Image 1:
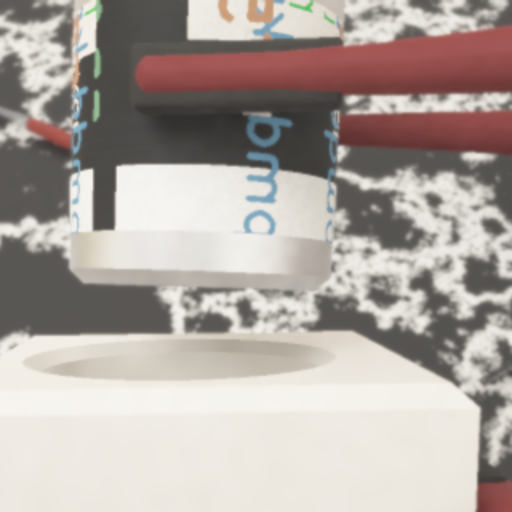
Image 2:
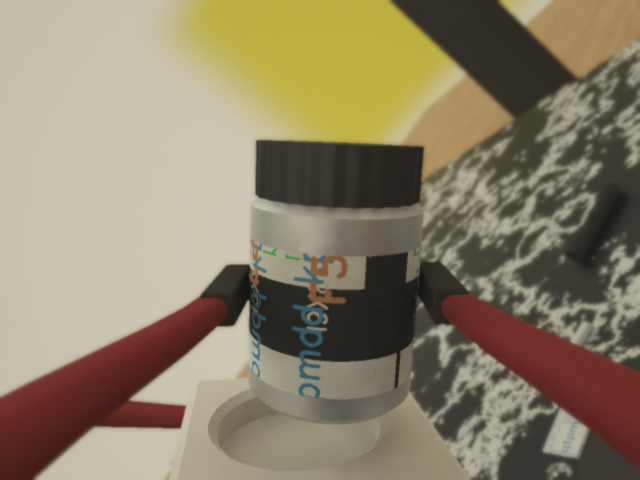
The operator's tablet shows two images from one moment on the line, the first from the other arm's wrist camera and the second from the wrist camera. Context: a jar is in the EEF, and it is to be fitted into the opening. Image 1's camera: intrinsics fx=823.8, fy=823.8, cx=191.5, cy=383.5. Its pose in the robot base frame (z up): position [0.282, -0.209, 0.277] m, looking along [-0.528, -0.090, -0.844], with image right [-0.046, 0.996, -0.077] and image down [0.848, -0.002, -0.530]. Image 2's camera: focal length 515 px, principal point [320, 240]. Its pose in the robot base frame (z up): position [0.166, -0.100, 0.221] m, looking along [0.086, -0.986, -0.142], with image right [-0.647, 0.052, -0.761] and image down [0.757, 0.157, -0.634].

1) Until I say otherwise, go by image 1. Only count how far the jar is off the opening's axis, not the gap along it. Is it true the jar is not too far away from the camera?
No
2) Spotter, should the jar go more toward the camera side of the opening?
Yes
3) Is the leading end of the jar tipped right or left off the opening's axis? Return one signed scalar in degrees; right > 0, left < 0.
-3
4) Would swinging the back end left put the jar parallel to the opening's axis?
Yes
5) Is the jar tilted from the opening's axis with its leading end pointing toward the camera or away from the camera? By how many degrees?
Toward, 3°
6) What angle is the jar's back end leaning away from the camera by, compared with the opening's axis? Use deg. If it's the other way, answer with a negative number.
3
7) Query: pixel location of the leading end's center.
[199, 286]
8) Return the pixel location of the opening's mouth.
[179, 356]
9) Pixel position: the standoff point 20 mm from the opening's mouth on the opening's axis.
[176, 215]
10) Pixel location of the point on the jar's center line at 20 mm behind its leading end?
[204, 152]
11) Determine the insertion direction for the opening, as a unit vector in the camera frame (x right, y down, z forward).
[0.02, 0.99, 0.16]
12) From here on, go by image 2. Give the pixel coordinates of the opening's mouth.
[298, 417]
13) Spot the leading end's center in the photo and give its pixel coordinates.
[328, 385]
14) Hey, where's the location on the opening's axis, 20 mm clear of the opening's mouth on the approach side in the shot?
[296, 342]
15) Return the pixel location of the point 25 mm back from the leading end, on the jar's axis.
[333, 287]
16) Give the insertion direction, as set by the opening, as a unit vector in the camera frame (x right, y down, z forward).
[0.02, 0.99, 0.16]
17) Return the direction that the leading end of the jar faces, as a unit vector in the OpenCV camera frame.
[-0.04, 0.98, 0.20]
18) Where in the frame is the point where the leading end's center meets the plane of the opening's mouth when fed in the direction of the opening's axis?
[329, 421]
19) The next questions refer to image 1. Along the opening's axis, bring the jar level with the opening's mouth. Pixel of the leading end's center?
[200, 349]
